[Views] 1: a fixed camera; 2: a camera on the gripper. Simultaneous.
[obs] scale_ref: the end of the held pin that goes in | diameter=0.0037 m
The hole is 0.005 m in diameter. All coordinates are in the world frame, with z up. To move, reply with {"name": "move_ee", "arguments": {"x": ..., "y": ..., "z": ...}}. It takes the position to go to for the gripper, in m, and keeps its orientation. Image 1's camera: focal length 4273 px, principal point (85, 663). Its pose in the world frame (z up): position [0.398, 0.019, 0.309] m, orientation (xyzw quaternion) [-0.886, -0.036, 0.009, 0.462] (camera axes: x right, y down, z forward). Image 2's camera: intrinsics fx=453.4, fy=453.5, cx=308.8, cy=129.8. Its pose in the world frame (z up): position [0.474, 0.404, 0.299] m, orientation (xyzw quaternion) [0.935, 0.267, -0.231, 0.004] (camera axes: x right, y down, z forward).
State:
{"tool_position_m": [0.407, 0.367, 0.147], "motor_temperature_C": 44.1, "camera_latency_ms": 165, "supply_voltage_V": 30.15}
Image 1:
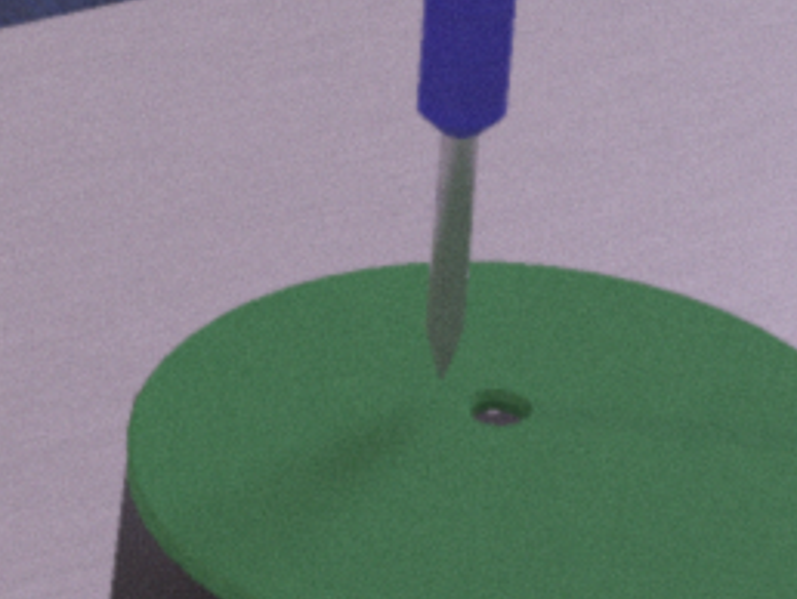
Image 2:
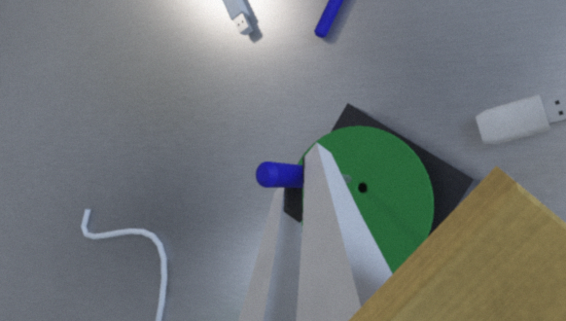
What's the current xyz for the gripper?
[0.407, 0.367, 0.147]

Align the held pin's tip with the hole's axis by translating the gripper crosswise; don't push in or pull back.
{"name": "move_ee", "arguments": {"x": 0.412, "y": 0.366, "z": 0.147}}
